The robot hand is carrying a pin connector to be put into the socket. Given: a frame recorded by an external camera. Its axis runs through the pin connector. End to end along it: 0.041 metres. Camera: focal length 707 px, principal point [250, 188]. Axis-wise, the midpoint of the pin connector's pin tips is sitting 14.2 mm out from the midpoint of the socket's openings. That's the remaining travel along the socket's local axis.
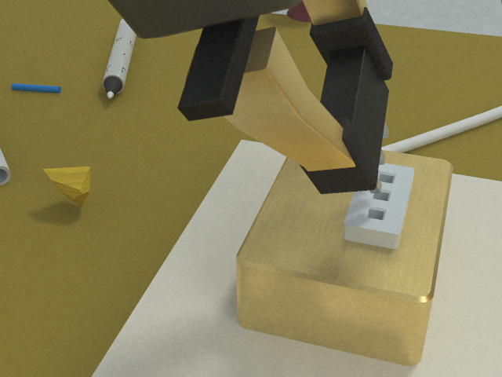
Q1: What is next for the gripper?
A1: Tilt the pin connector's rear end 22.1 degrees right and 23.8 degrees away from the camera, pivoting on its lower end. Shift the pin connector 1.7 mm right and 0.8 mm towards the camera. Then guide it straight in.
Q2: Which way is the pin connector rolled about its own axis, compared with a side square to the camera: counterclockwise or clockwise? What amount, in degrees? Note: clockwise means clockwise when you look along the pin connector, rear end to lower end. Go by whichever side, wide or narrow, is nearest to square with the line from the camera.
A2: 30.1 degrees clockwise
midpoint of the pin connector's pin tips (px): [380, 160]
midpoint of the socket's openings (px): [381, 194]
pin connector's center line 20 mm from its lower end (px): [361, 128]
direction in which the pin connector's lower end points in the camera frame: [0.45, 0.53, 0.72]
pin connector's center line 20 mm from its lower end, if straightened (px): [386, 112]
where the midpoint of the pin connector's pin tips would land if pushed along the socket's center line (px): [376, 192]
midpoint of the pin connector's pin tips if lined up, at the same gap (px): [384, 162]
